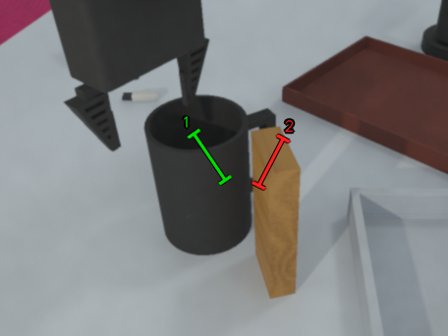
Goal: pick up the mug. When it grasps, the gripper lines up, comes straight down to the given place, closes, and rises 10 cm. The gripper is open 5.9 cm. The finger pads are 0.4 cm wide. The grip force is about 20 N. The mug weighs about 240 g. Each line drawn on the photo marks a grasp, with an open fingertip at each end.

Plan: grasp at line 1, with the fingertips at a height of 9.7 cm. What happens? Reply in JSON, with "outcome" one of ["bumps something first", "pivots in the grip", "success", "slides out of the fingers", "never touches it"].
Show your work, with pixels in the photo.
Open fingertips: (193, 133) and (225, 180)
Way in: clear.
The fingers overlap it by 0.7 cm from their tips.
Width at the pads: 0.3 cm
Once gripped, the pads press on it head-on.
Weight: about 240 g
Center of mass: (210, 179), 3.8 cm horizontally from the middle of where it's gripped
The pads can hold that.
Answer: {"outcome": "success"}
